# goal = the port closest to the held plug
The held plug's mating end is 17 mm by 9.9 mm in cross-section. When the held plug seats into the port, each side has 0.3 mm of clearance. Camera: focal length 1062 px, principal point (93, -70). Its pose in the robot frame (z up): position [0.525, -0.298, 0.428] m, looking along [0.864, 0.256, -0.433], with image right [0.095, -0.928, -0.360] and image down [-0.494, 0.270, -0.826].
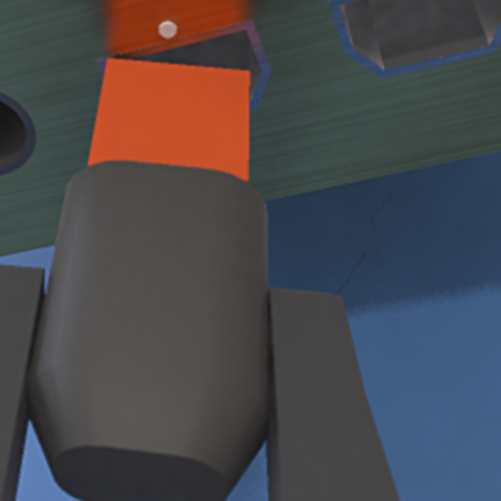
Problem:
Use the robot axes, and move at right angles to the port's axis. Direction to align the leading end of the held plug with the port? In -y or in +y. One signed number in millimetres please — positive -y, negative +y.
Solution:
2
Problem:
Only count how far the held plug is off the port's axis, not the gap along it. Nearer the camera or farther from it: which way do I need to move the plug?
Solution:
Nearer the camera.
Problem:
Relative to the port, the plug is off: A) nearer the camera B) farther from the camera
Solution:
B
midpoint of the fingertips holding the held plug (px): (154, 303)
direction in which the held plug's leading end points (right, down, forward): [0.13, -0.54, 0.83]
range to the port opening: 13.1 cm
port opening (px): (189, 80)
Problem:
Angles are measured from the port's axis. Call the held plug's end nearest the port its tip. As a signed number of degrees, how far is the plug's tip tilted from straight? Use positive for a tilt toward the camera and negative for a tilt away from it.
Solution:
+3°
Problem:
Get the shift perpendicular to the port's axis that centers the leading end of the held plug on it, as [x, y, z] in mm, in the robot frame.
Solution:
[0.0, -2.1, 1.1]
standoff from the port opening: 1 mm
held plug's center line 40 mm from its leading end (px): (147, 389)
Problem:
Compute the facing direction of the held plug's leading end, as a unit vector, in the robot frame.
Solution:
[1.00, -0.05, 0.04]
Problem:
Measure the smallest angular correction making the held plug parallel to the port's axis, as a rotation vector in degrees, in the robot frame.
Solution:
[0, 2, 3]
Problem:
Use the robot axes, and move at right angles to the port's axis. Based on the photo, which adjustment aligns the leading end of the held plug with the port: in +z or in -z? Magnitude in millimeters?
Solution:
+z, 1 mm
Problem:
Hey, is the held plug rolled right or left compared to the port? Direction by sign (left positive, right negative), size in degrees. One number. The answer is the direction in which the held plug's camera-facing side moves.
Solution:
-22
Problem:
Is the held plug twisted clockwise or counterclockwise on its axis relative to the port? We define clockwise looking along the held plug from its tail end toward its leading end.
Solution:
clockwise
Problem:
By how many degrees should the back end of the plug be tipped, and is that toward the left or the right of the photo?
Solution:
2°, toward the right.
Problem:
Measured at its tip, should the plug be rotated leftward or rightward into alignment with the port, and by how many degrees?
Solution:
Leftward, 2°
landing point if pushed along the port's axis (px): (176, 91)
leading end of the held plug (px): (176, 94)
